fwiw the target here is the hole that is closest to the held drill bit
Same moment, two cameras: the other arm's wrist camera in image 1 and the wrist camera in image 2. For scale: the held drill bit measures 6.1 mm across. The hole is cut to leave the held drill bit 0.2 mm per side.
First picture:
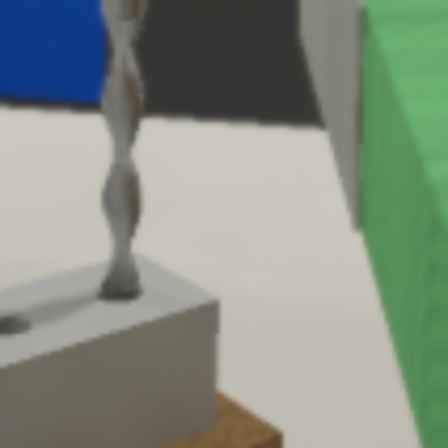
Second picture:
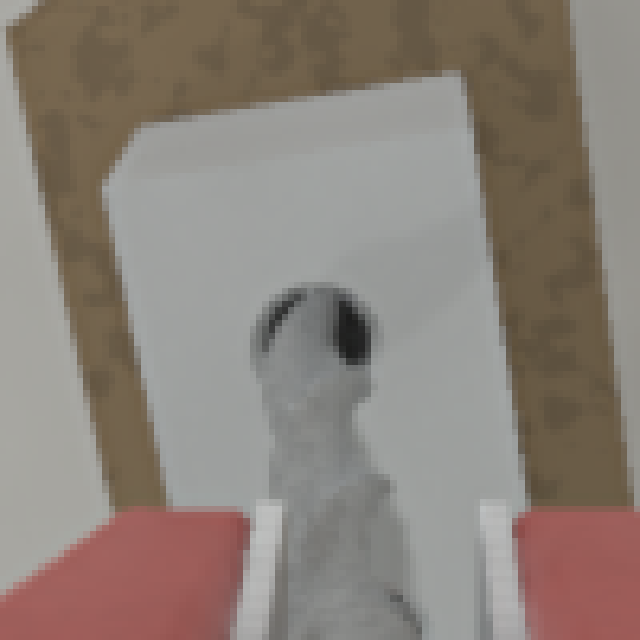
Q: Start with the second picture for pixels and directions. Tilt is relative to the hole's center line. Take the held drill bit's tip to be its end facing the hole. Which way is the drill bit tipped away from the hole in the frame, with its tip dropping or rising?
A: rising

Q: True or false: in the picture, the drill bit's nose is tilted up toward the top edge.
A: True

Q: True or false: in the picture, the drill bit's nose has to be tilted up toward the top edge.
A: False

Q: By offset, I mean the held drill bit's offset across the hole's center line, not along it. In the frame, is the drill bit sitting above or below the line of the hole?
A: Above

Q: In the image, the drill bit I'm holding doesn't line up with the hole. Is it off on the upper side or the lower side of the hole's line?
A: upper

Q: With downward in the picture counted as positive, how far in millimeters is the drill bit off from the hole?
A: -0.8 mm

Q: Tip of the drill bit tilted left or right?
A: Left

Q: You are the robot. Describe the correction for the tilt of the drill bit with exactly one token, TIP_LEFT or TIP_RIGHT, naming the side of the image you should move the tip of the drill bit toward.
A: TIP_RIGHT

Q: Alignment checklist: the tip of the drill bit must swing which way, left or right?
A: right
